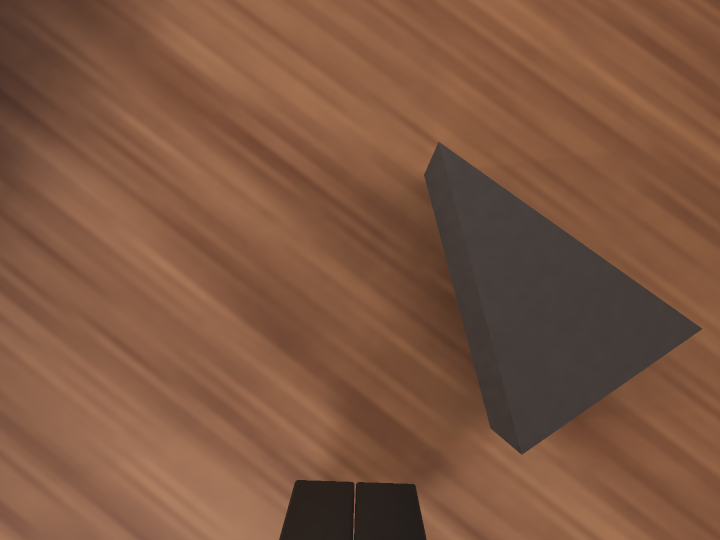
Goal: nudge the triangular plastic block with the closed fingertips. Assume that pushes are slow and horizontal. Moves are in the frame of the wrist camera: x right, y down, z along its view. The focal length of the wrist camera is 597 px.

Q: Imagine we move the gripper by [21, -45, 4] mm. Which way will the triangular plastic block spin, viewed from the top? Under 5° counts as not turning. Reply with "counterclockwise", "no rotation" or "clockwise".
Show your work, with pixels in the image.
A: The push goes from [354, 514] to [472, 247].
In the image, it goes mostly up.
The center of mass is at [533, 307].
The push's line passes left of the center of mass.
Pushing up, left of the center of mass, turns it clockwise.
Answer: clockwise
